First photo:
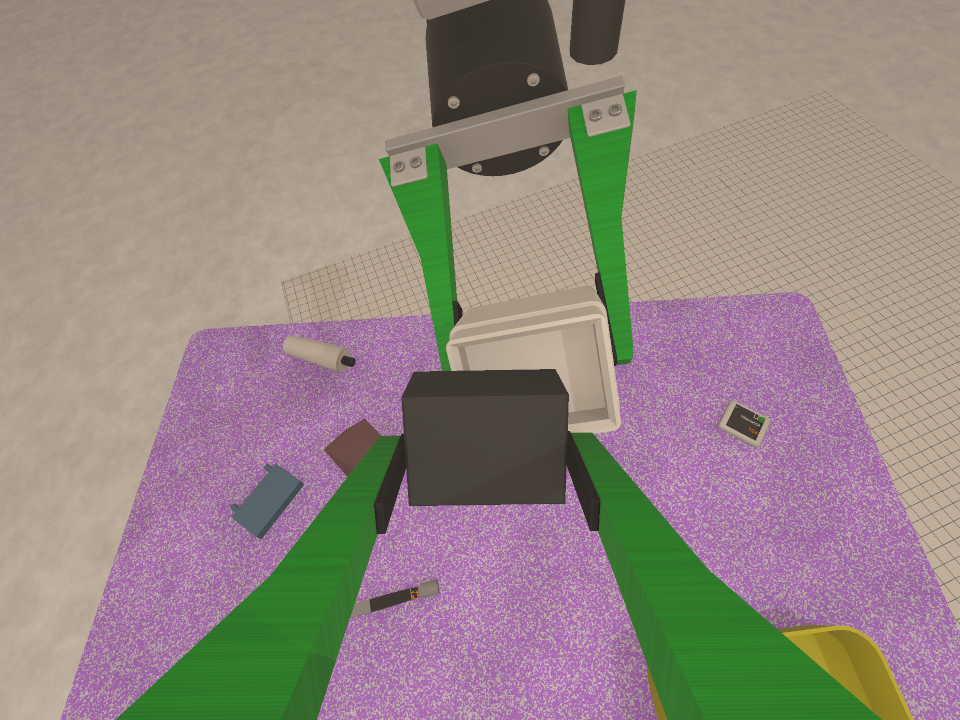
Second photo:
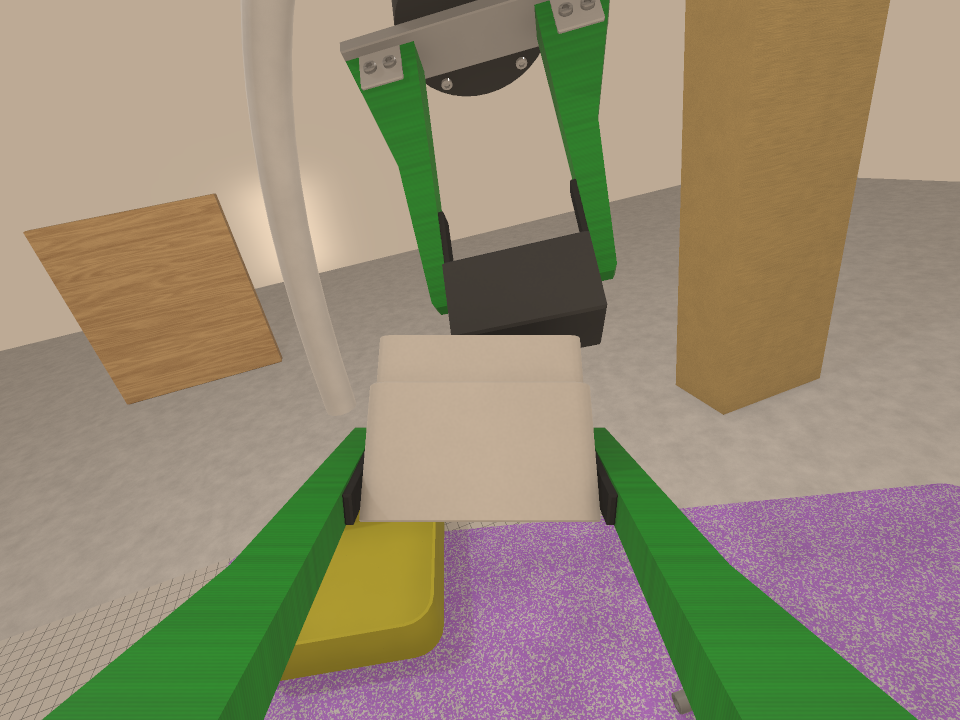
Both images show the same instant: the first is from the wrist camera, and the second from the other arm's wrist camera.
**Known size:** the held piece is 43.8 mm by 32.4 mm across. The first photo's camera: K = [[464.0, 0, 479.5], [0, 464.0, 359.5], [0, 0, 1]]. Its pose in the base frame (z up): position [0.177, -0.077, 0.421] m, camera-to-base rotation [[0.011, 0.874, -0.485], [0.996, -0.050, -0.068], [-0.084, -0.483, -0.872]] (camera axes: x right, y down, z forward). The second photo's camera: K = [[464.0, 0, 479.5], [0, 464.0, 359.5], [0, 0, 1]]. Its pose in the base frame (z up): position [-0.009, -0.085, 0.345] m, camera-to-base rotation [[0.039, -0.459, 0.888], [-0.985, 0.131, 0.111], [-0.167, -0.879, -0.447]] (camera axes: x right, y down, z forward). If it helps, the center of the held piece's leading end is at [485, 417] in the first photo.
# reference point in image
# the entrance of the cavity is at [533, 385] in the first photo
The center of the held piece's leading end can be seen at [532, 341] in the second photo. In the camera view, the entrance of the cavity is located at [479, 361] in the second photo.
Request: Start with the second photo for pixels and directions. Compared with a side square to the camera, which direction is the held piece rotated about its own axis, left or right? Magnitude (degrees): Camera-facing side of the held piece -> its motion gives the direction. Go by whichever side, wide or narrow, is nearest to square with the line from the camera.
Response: 1° left
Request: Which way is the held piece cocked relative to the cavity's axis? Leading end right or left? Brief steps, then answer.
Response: Leading end at [532, 341]
20 mm back along its center line: [522, 284]
If it were straight, that would be at [530, 284]
The difference has a component of 8.5 px left
At about 3.11 px/mm, that's 8.5 / 3.11 = 2.7 mm
Its back end leans asin(2.7 / 20) = 8° that way, so its leading end points right
Final answer: Right
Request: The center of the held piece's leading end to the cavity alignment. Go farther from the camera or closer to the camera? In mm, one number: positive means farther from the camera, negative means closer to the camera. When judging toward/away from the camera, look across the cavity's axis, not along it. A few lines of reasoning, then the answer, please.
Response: The second photo: leading end at [532, 341], cavity at [479, 361]
The first photo: leading end at [485, 417], cavity at [533, 385]
Let g be the gap along the axis, d the offset away from the second photo's camera, and s the offset to the right in the second photo
s ≈ 16.0 mm
In the second photo it looks 6.0 mm out along the axis: 0.94 g - 0.33 d + 0.02 s = 6.0
In the first photo it looks 11.5 mm out along the axis: 0.36 g + 0.92 d + 0.18 s = 11.5
Solving: g = 8.2 mm, d = 6.2 mm
Final answer: -6.2
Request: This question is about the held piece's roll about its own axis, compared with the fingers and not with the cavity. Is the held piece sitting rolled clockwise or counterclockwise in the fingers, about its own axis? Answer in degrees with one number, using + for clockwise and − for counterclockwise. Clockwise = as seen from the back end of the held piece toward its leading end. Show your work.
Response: Across its leading end, its midline runs from [466, 354] to [601, 328]
Square in the fingers, that would run from [466, 354] to [601, 328]
So it's rolled about 0°
Final answer: 0
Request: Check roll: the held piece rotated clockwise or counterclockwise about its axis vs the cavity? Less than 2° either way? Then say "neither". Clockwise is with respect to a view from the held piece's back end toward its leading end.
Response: Clockwise
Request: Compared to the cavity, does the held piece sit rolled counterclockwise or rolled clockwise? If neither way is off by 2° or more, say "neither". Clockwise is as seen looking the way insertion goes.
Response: Clockwise
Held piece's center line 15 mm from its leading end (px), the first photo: [485, 438]
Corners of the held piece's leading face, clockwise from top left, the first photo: [416, 373], [552, 370], [550, 460], [422, 462]
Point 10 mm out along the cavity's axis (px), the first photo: [532, 397]
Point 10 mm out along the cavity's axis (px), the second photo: [479, 329]
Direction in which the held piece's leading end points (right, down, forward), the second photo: [0.14, 0.94, -0.31]
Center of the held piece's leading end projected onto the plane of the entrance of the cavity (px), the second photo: [533, 366]
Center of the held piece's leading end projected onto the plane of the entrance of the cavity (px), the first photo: [488, 407]
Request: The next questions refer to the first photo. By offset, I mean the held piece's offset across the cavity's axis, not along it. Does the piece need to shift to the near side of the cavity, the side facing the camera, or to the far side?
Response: near
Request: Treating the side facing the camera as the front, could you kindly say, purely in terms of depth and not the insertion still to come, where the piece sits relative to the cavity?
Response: Behind it
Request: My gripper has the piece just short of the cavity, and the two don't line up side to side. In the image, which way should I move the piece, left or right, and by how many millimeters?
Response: Right, 13.3 mm
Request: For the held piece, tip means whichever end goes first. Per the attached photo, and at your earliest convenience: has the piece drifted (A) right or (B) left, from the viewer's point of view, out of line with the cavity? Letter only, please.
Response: B
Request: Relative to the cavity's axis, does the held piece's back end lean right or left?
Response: Right
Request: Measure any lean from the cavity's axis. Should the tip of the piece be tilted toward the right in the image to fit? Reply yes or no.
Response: yes
